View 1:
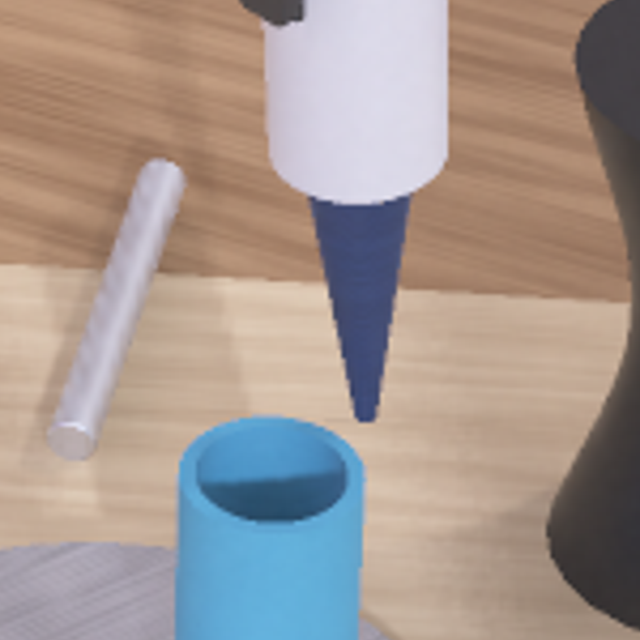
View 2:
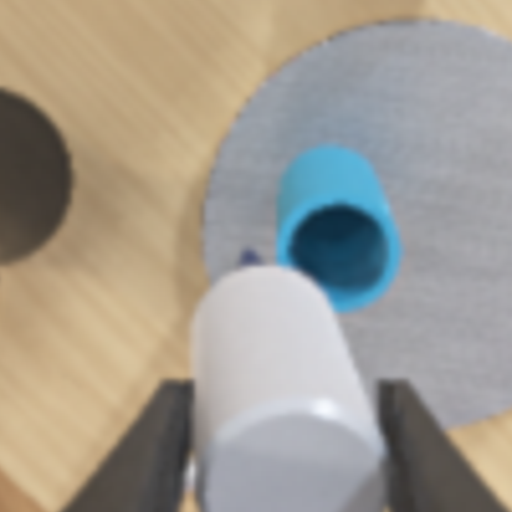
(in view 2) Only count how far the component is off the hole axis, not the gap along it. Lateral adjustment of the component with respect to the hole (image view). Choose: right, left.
Right
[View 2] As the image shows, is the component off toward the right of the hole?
No
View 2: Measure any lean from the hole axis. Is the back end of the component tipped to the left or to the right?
right
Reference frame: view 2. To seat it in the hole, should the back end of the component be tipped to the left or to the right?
left
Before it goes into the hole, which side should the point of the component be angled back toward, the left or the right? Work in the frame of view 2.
It should be angled back toward the right.
